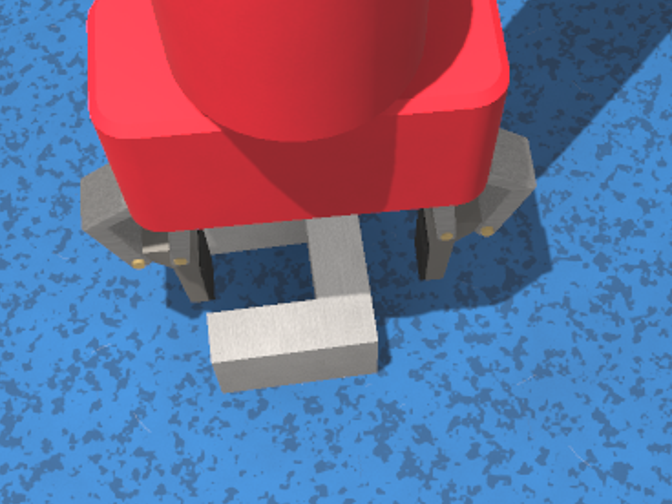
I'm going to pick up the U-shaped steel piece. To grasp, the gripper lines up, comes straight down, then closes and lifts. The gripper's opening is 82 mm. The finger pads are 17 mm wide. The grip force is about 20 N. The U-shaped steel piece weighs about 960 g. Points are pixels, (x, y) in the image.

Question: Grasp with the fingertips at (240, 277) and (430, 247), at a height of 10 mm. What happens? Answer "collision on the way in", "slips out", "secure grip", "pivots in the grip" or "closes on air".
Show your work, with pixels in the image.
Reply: Way in: clear.
The fingers overlap it by 23 mm from their tips.
Width at the pads: 21 mm
Once gripped, the pads press on it head-on.
Weight: about 960 g
Center of mass: (298, 271), 16 mm horizontally from the middle of where it's gripped
The pads can hold that.
Answer: secure grip
